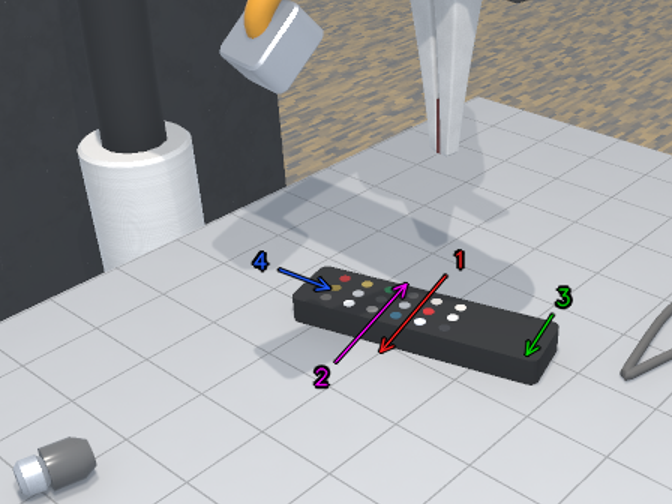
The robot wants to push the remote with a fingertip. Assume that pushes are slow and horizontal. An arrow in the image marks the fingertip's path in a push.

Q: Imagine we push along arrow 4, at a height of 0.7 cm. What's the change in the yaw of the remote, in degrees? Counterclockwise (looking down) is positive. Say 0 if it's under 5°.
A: 0

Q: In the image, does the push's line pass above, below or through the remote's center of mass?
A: Through it

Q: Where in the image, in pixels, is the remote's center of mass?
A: [422, 321]

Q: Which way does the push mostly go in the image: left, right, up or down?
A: right
